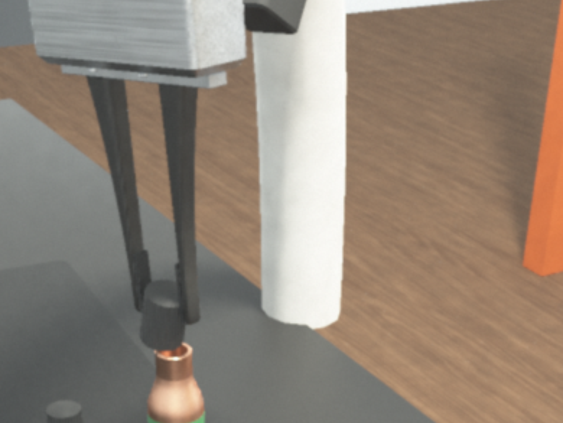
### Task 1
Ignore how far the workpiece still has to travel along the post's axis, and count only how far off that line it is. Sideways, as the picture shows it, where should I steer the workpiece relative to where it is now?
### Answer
Further right
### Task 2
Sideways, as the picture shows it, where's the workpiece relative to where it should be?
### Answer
Too far left
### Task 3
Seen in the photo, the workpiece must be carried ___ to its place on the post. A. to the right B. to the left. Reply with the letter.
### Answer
A
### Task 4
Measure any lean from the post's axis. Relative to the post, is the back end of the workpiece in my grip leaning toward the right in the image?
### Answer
Yes
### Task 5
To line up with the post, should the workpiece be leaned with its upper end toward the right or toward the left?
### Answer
Its upper end should be leaned toward the left.
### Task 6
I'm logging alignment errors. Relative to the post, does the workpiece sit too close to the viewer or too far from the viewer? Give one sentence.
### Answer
It sits too far from the viewer.
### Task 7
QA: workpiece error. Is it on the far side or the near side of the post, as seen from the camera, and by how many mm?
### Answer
Far side, 7 mm
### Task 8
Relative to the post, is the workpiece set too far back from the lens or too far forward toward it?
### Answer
Too far back from the lens, 7 mm.
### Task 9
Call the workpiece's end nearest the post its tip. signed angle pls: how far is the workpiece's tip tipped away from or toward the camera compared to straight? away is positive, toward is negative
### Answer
+12°
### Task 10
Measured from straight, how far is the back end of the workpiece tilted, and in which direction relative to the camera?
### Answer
12°, toward the camera
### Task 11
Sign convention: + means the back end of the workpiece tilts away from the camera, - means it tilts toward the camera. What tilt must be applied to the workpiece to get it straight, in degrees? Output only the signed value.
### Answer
+12
